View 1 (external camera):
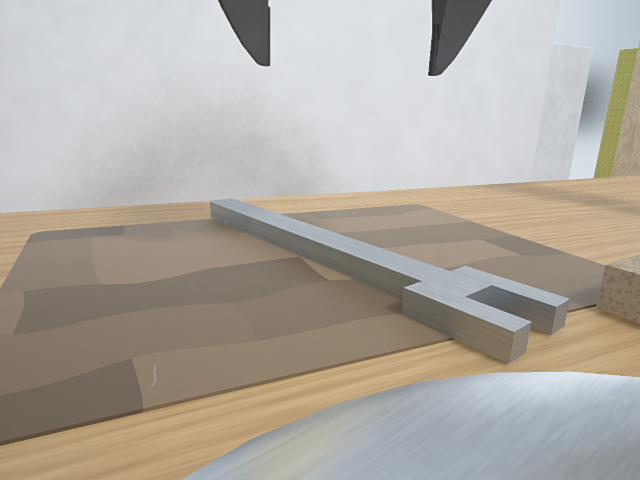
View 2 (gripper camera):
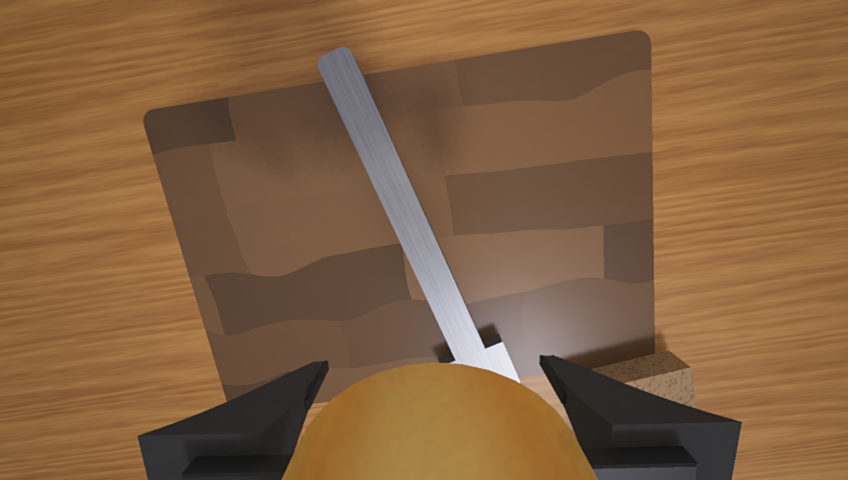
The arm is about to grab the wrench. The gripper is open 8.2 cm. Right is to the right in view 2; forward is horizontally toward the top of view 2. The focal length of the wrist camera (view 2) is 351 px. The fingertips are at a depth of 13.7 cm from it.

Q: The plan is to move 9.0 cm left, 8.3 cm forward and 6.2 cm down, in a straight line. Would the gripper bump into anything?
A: No.

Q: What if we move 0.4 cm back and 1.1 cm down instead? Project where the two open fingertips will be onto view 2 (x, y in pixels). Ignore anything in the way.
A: [336, 358] and [530, 353]

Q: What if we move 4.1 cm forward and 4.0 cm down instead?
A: [347, 241] and [518, 236]
